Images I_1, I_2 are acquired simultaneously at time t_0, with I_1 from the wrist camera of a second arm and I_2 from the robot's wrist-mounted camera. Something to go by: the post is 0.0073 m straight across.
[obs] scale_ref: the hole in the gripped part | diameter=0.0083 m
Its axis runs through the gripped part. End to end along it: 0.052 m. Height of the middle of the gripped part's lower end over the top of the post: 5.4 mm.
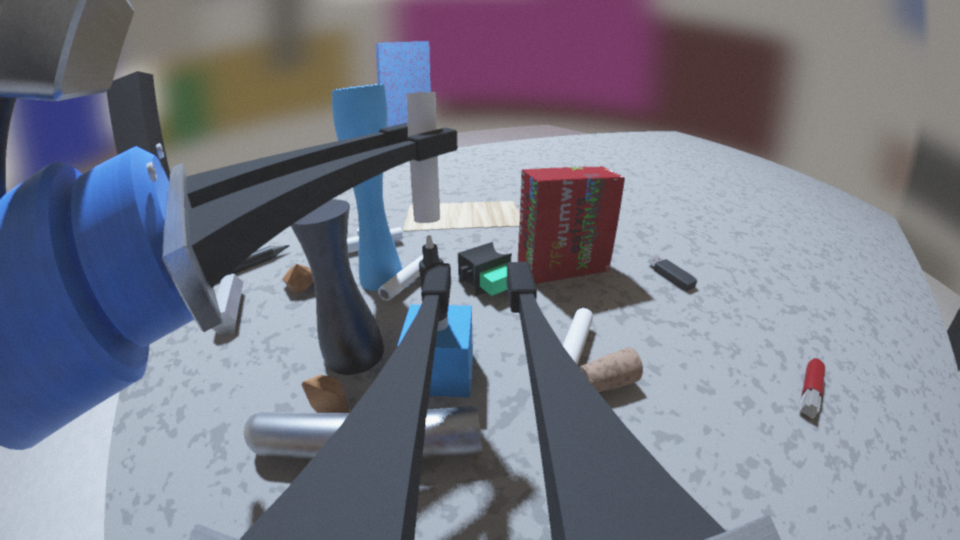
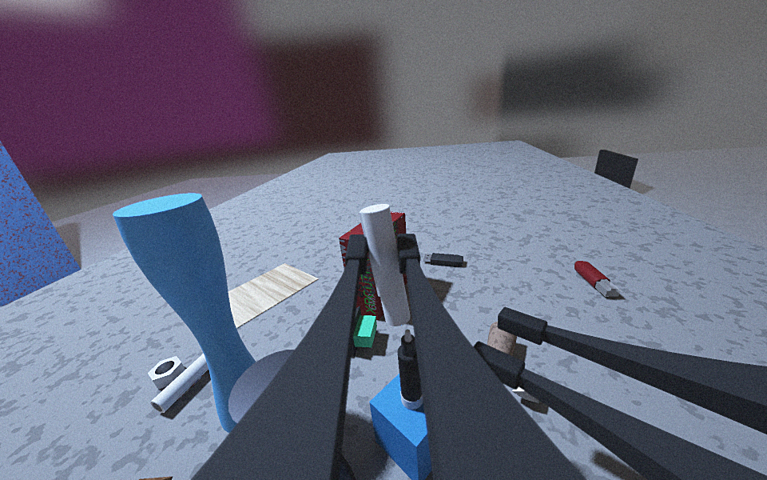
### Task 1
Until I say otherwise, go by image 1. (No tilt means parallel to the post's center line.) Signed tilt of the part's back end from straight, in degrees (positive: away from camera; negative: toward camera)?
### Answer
+8°

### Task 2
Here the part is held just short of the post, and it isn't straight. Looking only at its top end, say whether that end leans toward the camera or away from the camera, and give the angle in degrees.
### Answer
Away from the camera, 8°

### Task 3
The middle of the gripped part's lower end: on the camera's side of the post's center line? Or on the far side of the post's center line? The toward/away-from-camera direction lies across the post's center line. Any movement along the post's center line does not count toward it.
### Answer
Far side

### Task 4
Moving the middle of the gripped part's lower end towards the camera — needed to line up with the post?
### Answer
Yes

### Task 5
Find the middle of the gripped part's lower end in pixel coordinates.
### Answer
(427, 220)

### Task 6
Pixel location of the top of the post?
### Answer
(428, 236)

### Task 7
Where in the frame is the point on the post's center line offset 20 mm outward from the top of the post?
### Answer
(425, 190)

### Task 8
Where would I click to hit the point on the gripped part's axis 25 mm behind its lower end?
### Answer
(423, 160)

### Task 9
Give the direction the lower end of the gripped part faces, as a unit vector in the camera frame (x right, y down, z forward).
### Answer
[0.02, 0.92, 0.40]

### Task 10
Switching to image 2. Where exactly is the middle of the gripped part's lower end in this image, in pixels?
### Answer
(398, 318)

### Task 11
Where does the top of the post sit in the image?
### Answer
(407, 331)

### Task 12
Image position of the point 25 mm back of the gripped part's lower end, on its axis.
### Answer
(387, 270)

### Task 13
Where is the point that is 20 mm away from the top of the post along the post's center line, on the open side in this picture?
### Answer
(405, 295)

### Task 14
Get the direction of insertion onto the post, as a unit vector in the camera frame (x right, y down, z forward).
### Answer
[0.09, 0.90, 0.42]

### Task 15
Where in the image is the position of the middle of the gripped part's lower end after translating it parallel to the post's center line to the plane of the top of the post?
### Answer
(398, 327)

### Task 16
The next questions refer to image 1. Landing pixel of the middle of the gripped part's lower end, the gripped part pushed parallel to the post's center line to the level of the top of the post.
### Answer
(428, 231)
